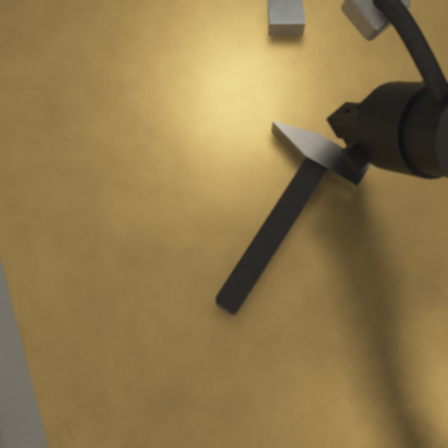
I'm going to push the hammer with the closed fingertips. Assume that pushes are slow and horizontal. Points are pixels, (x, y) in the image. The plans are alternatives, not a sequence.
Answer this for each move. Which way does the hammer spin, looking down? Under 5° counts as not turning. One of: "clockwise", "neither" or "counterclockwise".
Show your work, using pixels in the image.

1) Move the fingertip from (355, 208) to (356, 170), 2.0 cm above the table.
Center of mass: (320, 165)
Looking along the push, its line passes 3.5 cm right of the center of mass.
Pushing on the right turns it counterclockwise.
Answer: counterclockwise

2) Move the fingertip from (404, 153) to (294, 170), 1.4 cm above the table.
Center of mass: (320, 165)
Looking along the push, its line passes 0.2 cm left of the center of mass.
The fingertip meets that side 49° from head-on, so it slides along it, and the force ends up left of the center of mass.
That turns it clockwise.
Answer: clockwise

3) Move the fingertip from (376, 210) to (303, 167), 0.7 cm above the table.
Center of mass: (320, 165)
Looking along the push, its line passes 0.9 cm left of the center of mass.
Pushing on the left turns it clockwise.
Answer: clockwise
